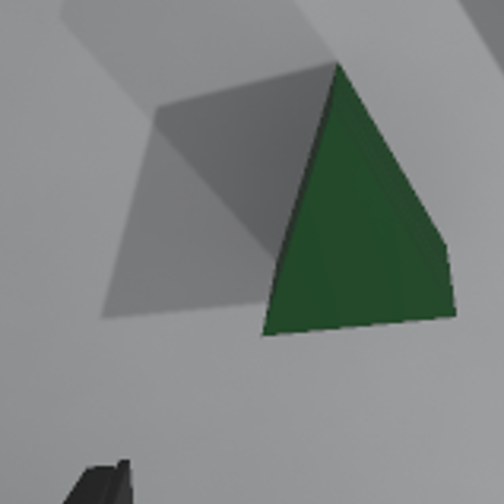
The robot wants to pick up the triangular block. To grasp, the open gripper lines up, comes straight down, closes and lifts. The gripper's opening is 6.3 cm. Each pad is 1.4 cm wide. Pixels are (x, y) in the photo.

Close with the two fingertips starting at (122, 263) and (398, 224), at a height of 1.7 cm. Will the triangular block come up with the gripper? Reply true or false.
false
